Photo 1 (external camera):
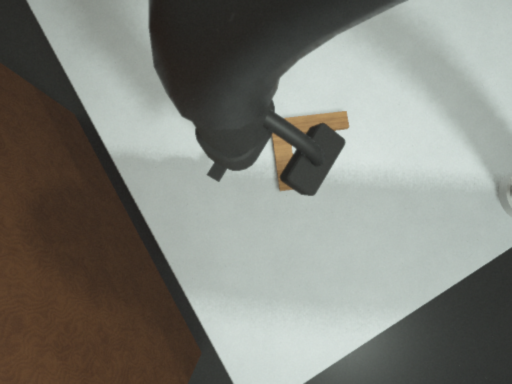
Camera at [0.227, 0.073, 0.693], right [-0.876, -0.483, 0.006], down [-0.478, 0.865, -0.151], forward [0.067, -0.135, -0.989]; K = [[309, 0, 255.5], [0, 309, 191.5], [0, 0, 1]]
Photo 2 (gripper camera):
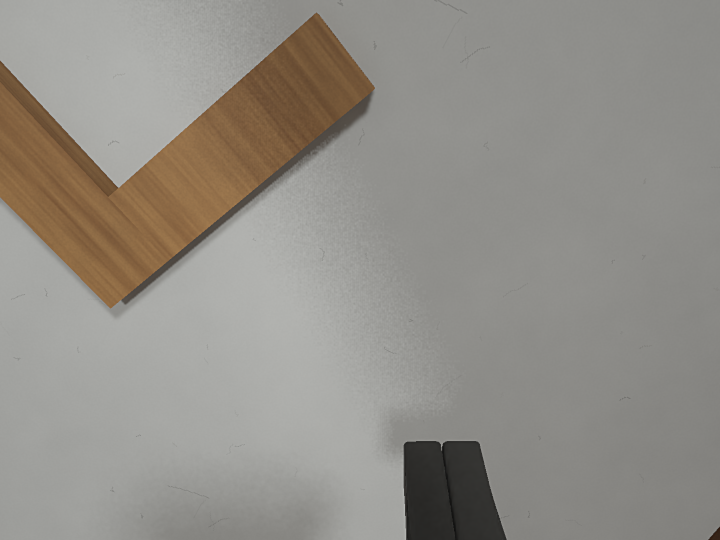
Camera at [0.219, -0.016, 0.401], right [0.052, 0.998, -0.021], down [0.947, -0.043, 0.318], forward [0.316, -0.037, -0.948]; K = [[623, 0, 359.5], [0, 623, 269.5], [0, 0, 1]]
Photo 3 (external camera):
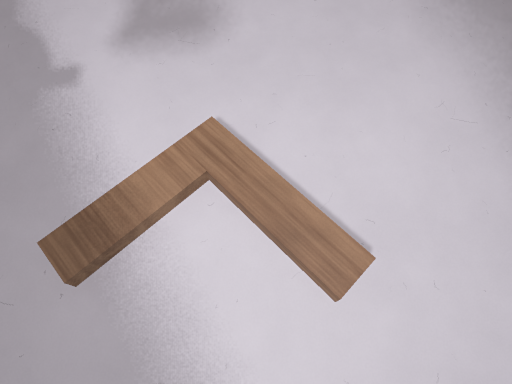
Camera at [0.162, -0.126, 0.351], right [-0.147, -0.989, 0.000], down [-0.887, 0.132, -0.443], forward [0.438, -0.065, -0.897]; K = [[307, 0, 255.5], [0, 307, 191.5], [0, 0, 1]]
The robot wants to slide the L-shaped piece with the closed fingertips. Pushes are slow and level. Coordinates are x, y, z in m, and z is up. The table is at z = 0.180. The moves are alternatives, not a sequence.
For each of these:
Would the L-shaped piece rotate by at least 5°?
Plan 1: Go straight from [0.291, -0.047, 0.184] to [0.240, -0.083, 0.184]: Yes.
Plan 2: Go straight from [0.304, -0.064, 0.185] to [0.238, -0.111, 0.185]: No.
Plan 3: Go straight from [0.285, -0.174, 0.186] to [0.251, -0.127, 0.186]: No.
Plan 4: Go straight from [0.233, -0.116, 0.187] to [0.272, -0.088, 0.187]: No.
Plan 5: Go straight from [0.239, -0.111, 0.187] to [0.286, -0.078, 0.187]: No.
